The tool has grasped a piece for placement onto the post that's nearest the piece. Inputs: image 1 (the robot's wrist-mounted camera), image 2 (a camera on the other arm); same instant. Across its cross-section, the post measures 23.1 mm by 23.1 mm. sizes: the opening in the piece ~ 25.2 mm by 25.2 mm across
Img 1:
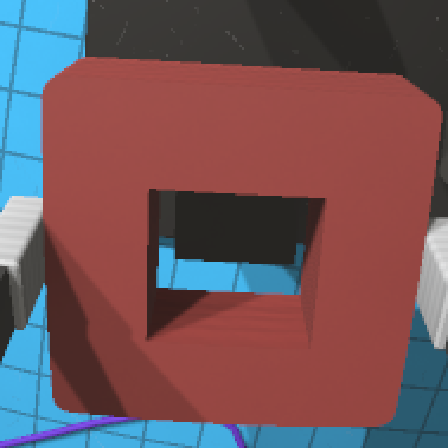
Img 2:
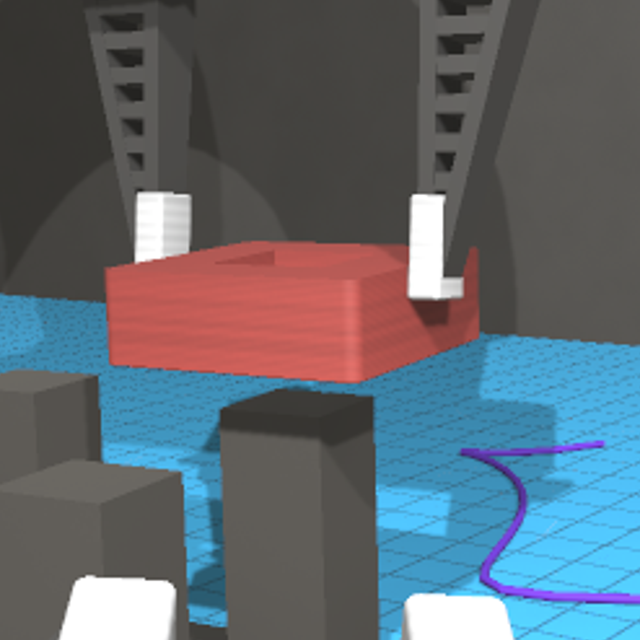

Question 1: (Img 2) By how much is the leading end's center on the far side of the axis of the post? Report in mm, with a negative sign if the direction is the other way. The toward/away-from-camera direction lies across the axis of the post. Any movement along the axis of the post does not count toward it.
-1
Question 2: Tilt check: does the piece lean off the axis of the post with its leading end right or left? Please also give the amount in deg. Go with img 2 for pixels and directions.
0°
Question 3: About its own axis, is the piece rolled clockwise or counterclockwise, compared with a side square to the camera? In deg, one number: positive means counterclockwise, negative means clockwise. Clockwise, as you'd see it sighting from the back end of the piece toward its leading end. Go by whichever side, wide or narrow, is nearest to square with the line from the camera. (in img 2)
-30
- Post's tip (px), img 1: (237, 206)
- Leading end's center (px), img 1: (232, 226)
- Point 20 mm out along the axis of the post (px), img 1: (239, 249)
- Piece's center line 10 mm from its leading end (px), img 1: (232, 250)
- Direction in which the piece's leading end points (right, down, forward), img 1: [-0.02, -0.19, 0.98]
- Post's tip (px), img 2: (297, 402)
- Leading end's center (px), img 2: (299, 351)
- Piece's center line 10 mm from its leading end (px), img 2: (298, 301)
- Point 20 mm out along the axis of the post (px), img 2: (294, 304)
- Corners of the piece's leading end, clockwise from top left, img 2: (103, 365), (253, 324), (483, 337), (357, 384)
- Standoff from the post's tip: 11 mm
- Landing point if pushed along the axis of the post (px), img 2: (301, 402)
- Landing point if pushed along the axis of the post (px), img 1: (232, 205)
